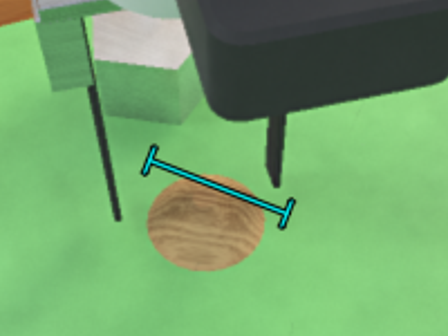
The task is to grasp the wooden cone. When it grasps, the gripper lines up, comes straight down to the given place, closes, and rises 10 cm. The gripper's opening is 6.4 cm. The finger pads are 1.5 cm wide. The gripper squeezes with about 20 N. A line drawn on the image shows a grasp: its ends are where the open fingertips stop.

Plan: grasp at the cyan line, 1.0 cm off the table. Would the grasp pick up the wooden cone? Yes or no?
No
